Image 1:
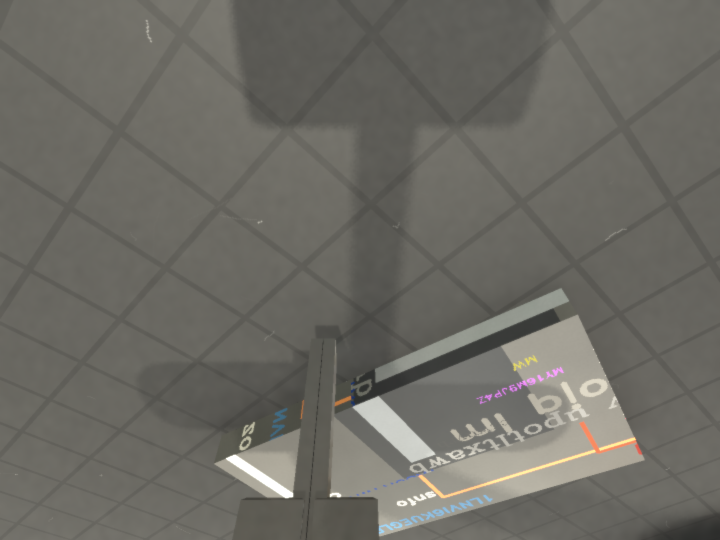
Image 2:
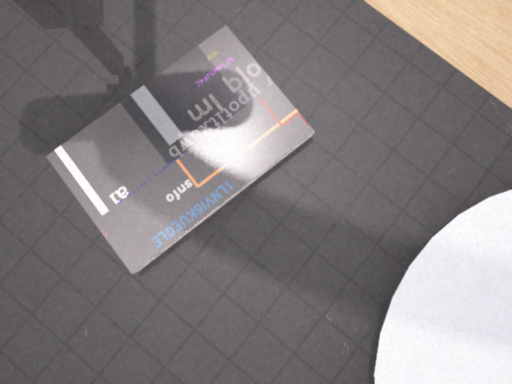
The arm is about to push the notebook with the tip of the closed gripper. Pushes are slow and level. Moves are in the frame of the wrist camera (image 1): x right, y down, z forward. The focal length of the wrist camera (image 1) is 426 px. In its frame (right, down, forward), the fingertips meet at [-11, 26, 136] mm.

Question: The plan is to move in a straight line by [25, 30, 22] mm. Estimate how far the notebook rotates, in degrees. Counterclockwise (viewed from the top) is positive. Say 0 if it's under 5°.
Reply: 0

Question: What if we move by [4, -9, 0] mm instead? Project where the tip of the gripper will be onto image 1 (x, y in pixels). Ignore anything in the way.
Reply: [335, 320]

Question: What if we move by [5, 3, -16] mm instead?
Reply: [338, 370]
